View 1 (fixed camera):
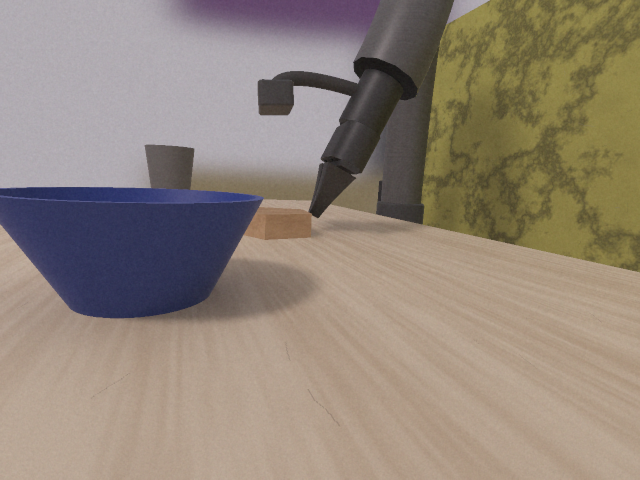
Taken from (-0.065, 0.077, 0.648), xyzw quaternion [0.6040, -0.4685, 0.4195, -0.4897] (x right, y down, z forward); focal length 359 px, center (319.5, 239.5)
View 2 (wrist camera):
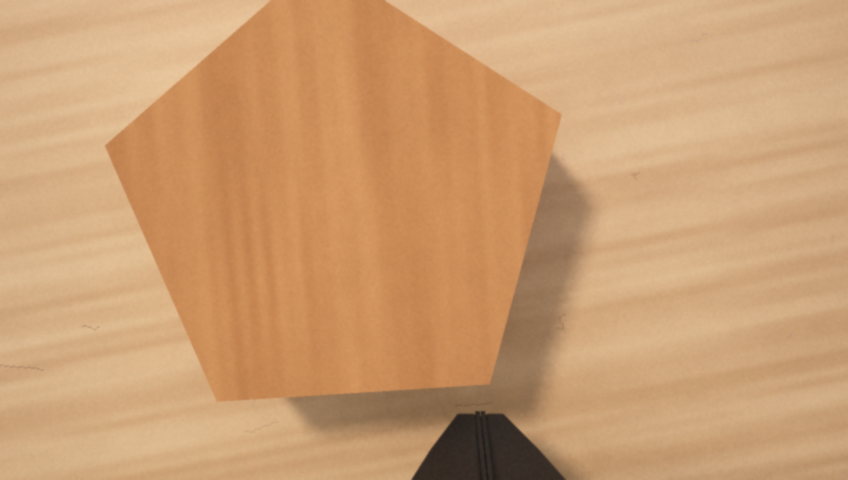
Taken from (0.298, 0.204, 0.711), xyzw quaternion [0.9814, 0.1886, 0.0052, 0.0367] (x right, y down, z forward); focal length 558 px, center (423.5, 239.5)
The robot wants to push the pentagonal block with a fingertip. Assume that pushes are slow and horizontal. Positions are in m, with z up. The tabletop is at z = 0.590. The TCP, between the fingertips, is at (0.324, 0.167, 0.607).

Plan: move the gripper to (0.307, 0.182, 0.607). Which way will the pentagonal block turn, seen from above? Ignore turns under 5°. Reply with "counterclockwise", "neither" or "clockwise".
neither

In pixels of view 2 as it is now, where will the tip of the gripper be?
(424, 328)
